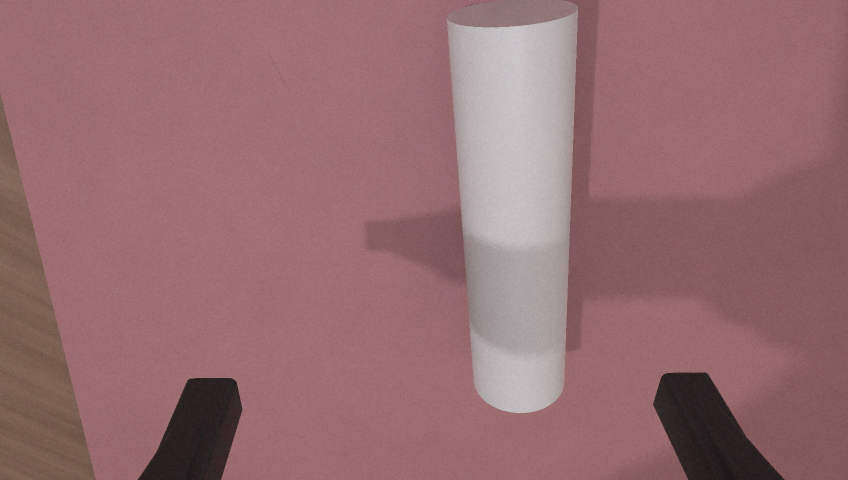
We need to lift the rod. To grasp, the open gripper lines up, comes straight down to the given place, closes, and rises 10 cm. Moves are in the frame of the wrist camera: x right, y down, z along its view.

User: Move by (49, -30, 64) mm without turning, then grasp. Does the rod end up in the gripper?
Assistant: Yes.
